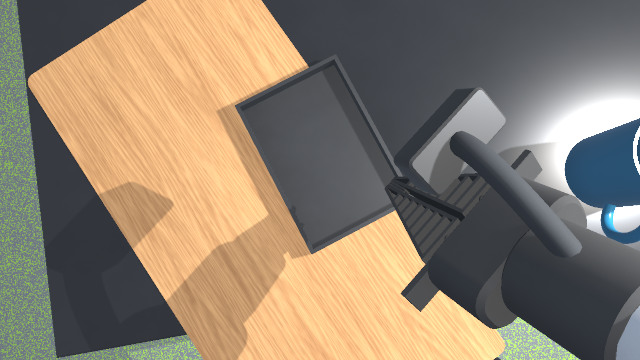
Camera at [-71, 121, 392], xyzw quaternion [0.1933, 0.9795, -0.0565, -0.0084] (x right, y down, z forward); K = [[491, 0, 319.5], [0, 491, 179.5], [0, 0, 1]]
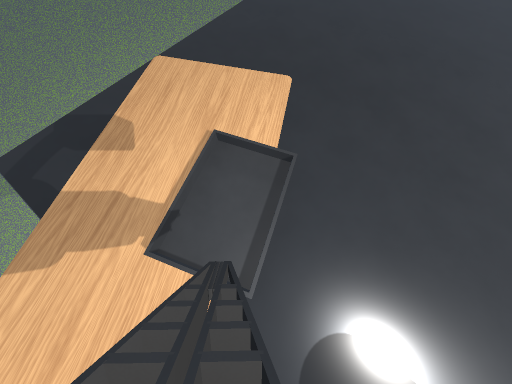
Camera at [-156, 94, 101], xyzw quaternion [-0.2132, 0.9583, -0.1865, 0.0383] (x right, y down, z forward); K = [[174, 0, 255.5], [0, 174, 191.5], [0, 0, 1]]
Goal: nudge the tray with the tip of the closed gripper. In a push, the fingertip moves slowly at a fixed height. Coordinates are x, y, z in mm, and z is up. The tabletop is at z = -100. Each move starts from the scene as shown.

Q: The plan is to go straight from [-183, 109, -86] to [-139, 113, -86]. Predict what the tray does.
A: It slides, and turns clockwise by about 15° (seen from above).

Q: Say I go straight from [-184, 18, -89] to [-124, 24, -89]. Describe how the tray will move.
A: It slides, and turns counterclockwise by about 10° (seen from above).

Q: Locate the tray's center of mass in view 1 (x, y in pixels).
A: [323, 154]

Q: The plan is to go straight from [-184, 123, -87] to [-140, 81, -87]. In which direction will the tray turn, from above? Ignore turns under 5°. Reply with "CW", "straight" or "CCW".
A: CW

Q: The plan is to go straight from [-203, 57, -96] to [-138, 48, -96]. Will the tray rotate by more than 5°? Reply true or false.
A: false

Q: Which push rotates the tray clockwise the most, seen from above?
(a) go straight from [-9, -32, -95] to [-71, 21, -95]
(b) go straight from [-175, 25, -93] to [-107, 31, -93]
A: (a)

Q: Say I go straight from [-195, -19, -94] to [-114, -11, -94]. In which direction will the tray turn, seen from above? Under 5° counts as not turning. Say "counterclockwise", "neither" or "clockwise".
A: counterclockwise

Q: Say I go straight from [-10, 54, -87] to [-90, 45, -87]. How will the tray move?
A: It slides along with almost no turn.

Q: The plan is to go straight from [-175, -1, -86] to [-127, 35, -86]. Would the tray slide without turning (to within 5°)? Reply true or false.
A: true

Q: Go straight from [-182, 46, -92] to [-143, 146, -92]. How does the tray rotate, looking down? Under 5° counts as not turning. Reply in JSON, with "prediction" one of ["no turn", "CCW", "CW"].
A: {"prediction": "CW"}

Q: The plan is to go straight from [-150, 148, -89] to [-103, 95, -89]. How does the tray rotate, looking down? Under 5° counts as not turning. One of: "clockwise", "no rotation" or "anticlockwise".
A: clockwise

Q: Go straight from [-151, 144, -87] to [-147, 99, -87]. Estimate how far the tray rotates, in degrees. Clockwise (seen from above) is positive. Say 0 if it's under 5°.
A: -8

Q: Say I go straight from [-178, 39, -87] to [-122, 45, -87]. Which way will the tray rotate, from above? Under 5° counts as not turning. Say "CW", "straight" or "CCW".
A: straight

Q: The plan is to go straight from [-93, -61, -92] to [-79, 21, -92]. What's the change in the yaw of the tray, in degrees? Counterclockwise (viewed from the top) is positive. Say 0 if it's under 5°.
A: 20

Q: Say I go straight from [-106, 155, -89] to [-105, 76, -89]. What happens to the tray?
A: It slides along with almost no turn.
